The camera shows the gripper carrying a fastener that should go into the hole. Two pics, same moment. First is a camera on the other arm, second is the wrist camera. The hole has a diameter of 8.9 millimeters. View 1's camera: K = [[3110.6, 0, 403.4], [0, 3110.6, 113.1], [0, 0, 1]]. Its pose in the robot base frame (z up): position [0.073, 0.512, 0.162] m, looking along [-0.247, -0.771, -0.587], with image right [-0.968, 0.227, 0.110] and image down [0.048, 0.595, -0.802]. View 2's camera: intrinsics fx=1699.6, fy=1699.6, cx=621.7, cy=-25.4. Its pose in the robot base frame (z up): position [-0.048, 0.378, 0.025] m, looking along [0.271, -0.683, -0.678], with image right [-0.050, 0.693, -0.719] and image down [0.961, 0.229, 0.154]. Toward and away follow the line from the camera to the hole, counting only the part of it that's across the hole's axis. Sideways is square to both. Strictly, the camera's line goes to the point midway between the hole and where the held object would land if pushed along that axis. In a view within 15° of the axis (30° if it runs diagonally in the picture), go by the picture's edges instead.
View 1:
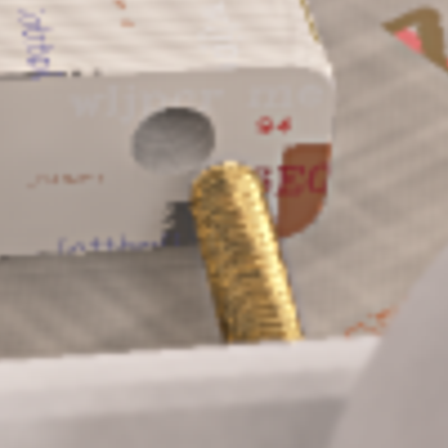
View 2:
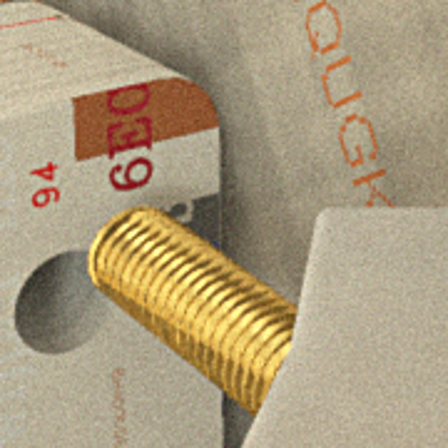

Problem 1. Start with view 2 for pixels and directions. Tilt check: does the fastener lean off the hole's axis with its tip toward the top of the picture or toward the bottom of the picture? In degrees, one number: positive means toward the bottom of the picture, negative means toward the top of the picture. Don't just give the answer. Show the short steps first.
Tip at [132, 250]
20 mm back along its center line: [267, 354]
If it were straight, that would be at [270, 344]
The difference has a component of 9.3 px toward the bottom of the picture
At about 14.6 px/mm, that's 9.3 / 14.6 = 0.6 mm
Its back end leans asin(0.6 / 20) = 2° that way, so its tip points toward the top of the picture
Answer: -2

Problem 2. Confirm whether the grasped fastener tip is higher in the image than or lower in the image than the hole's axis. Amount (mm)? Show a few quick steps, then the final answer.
Tip at [132, 250], hole at [67, 302]
Gap along the axis ≈ 4.1 mm
Pushed straight in, it lands at [107, 232]
Its miss has a component of 79.6 px toward the top of the picture
Scale that way ≈ 13.01 px/mm
Offset = 79.6 / 13.01 = 6.1 mm
Answer: Higher, 6.1 mm
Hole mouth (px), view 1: [173, 141]
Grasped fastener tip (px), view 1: [226, 191]
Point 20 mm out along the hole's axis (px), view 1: [208, 263]
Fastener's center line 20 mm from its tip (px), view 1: [256, 314]
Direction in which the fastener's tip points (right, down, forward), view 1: [-0.20, -0.59, 0.79]
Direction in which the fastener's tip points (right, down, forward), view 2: [-0.68, -0.26, 0.68]
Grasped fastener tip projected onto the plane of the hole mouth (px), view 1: [218, 167]
